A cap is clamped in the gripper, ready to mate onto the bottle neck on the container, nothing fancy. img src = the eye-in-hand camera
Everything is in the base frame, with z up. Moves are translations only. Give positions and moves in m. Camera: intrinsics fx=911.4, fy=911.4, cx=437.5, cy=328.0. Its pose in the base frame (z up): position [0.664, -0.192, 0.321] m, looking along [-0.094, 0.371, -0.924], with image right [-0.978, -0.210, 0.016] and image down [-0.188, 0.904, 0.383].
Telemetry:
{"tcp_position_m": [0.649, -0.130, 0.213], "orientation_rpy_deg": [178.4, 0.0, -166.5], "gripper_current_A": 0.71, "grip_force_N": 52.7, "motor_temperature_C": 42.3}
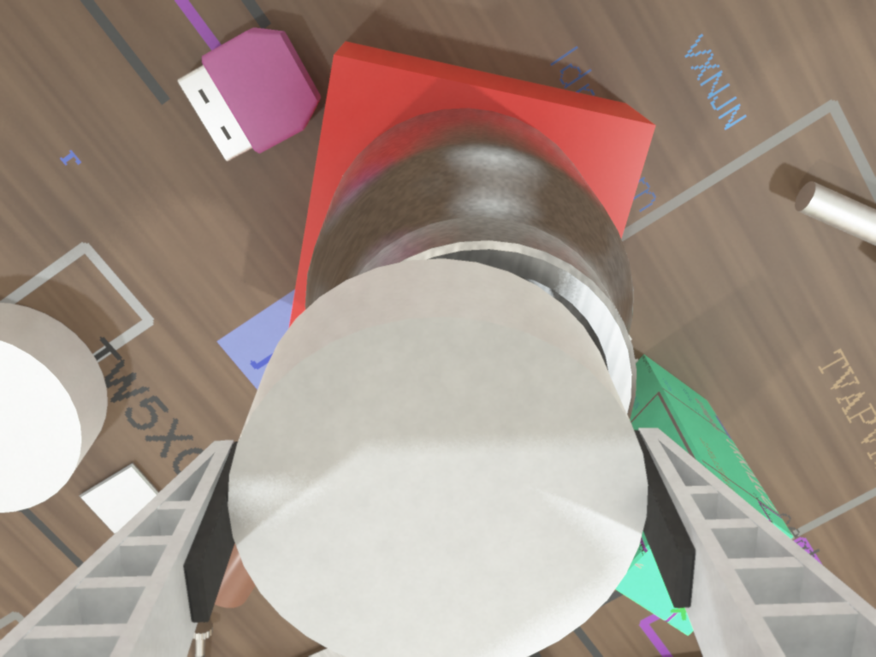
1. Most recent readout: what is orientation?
[178.4, 0.0, -166.5]
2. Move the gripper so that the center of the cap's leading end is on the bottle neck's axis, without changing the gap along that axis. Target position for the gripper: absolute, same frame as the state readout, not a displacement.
[0.643, -0.134, 0.213]
